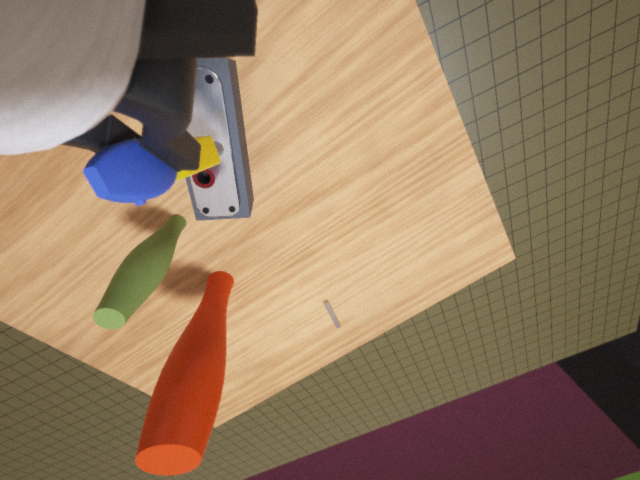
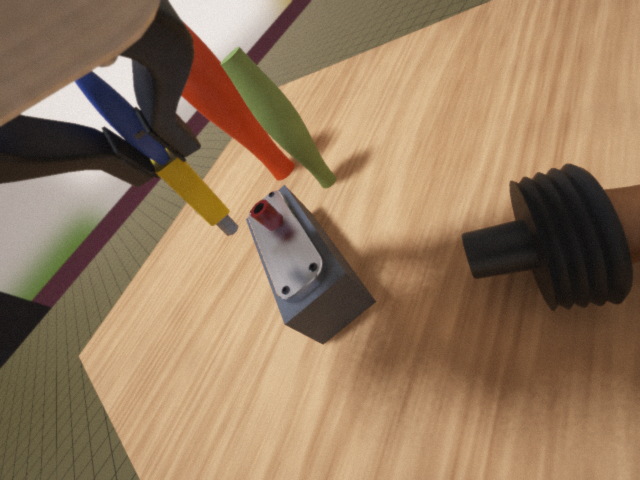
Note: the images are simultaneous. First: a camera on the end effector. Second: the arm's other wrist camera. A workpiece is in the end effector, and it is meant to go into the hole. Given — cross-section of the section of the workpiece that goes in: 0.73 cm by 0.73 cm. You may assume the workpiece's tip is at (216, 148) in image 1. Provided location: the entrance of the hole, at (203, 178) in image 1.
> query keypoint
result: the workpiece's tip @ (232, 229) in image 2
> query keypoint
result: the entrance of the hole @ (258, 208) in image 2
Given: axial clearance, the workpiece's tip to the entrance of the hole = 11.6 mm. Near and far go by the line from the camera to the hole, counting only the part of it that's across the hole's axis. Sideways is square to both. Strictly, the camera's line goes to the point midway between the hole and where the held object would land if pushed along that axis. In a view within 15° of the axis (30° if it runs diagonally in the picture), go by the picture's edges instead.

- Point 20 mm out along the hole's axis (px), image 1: (194, 189)
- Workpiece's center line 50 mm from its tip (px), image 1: (162, 163)
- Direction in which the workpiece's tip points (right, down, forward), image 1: [0.06, -0.40, 0.92]
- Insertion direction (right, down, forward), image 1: [-0.12, -0.49, 0.86]
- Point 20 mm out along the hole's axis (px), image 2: (233, 185)
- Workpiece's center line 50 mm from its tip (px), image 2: (154, 149)
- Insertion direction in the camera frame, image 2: [0.53, 0.52, 0.67]
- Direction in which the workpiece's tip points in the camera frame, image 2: [0.34, 0.57, 0.75]
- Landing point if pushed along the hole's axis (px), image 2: (248, 241)
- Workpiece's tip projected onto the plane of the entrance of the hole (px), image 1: (220, 144)

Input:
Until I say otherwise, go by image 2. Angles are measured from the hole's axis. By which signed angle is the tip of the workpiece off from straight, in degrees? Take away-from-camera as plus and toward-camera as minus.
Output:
+9°

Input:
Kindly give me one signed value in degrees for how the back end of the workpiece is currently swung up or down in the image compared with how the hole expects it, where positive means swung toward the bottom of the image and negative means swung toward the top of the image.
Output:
-8°

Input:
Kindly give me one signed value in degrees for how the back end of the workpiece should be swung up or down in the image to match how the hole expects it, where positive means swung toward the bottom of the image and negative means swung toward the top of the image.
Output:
+8°

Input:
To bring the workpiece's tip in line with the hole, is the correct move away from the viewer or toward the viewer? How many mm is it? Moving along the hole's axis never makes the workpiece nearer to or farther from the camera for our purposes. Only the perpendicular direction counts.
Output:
Away, 15 mm

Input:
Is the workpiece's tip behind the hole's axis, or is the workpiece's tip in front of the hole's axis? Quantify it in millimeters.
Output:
In front, 15 mm
